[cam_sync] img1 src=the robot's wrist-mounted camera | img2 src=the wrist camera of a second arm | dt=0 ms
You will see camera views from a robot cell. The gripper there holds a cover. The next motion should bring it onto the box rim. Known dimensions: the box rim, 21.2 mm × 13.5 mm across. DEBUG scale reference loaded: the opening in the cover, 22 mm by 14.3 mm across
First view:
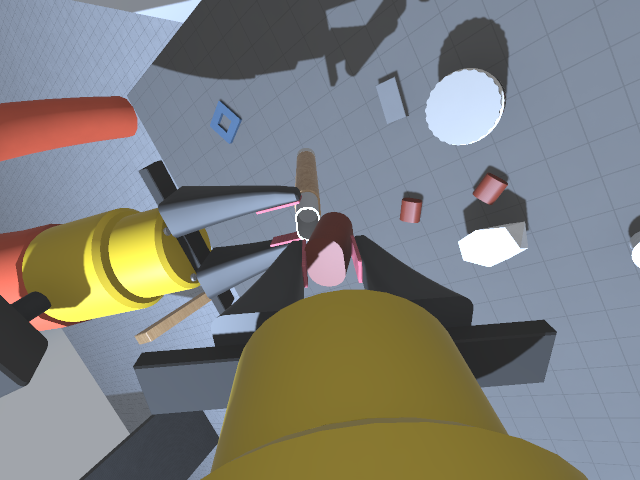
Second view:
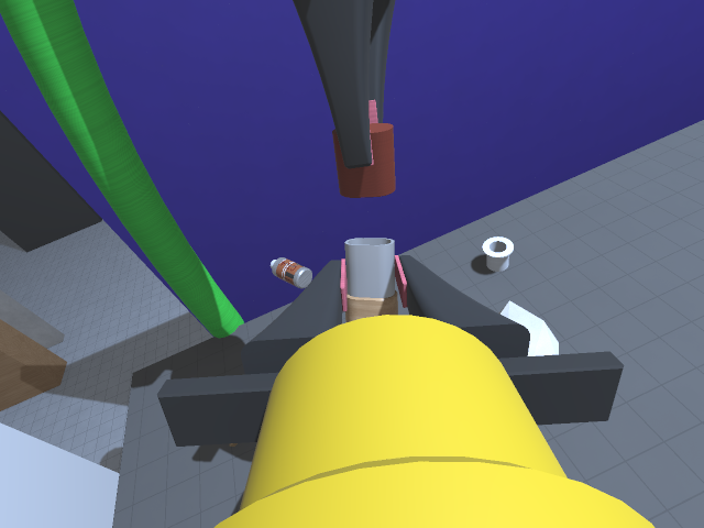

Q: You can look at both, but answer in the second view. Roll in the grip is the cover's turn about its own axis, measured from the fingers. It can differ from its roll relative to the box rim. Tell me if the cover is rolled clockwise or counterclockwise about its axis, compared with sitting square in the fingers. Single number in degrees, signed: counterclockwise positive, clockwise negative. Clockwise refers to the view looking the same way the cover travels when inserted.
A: 4

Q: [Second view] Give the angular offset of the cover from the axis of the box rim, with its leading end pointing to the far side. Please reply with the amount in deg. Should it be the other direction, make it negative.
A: 15

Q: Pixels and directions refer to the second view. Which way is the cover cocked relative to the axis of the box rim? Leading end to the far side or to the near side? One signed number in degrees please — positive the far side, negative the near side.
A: 15

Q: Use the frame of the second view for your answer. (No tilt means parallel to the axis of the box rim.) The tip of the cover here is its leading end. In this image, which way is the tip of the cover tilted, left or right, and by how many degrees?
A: Right, 3 degrees

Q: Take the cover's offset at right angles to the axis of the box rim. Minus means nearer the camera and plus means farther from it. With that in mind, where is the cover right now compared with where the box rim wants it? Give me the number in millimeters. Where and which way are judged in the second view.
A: +14.8 mm

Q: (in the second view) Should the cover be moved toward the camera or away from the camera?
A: toward the camera
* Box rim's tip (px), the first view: [308, 224]
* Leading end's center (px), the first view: [336, 234]
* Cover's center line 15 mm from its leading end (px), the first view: [330, 249]
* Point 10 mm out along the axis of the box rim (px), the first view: [308, 232]
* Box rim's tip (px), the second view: [369, 241]
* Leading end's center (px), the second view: [367, 190]
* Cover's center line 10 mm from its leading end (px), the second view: [365, 168]
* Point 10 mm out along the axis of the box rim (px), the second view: [368, 218]
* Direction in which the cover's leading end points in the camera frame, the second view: [0.10, 0.84, 0.53]
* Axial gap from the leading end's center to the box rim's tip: 20.3 mm
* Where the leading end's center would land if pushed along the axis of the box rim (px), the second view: [368, 234]
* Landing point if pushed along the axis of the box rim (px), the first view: [333, 217]

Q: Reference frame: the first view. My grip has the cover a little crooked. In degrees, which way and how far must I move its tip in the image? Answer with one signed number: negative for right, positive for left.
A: 16°

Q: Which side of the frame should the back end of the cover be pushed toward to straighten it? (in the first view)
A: Right
